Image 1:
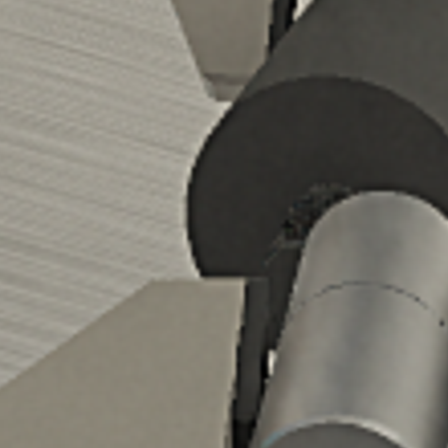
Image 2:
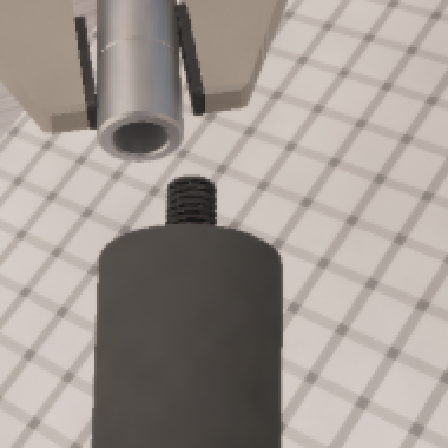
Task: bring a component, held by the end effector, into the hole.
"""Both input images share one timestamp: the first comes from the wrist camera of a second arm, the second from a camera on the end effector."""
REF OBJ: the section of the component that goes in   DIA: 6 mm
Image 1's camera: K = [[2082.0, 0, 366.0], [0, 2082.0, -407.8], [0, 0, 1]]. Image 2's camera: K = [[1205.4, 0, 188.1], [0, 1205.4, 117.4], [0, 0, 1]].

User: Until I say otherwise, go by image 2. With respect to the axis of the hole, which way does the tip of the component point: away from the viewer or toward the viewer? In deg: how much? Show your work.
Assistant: Tip at (191, 186)
30 mm back along its center line: (186, 441)
If it were straight, that would be at (206, 434)
The difference has a component of 8.0 px away from the viewer
At about 3.64 px/mm, that's 8.0 / 3.64 = 2.2 mm
Its tail end leans asin(2.2 / 30) = 4° that way, so its tip points toward the viewer
Answer: toward, 4°
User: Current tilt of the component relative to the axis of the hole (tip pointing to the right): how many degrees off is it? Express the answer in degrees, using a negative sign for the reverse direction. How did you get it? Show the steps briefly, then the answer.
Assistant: Tip at (191, 186)
30 mm back along its center line: (186, 441)
If it were straight, that would be at (206, 434)
The difference has a component of 20.2 px to the left
At about 9.74 px/mm, that's 20.2 / 9.74 = 2.1 mm
Its tail end leans asin(2.1 / 30) = 4° that way, so its tip points to the right
Answer: 4
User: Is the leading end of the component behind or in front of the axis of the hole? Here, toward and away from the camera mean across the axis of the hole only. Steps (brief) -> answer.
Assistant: Image 2: tip at (191, 186), hole at (140, 139)
Image 1: tip at (302, 288), hole at (386, 266)
Let g be the gap along the axis, d the offset away from image 2's camera, and s the offset to the right in image 2
s ≈ 5.7 mm
In image 2 it looks 5.7 mm out along the axis: 0.82 g + 0.57 d - 0.01 s = 5.7
In image 1 it looks -2.4 mm out along the axis: 0.49 g - 0.86 d - 0.15 s = -2.4
Solving: g = 4.1 mm, d = 4.2 mm
Answer: behind
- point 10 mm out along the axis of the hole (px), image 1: (401, 189)
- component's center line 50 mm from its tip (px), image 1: (420, 35)
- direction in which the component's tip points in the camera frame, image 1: [-0.17, 0.11, -0.98]
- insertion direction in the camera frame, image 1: [-0.11, 0.18, -0.98]
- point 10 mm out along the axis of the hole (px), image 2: (142, 213)
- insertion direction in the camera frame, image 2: [-0.05, -0.81, 0.59]
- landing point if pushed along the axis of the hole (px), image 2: (190, 157)
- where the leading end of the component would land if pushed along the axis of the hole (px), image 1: (293, 323)
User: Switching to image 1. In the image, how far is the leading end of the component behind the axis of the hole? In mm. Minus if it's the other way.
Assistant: 5.2
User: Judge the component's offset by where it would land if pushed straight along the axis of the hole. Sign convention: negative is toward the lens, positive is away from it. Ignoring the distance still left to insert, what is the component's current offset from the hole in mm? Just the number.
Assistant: 5.2
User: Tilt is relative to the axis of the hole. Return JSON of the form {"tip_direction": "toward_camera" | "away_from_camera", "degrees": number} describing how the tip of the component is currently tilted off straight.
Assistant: {"tip_direction": "toward_camera", "degrees": 3}
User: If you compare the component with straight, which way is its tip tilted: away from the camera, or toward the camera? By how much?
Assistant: Toward the camera, 3 degrees
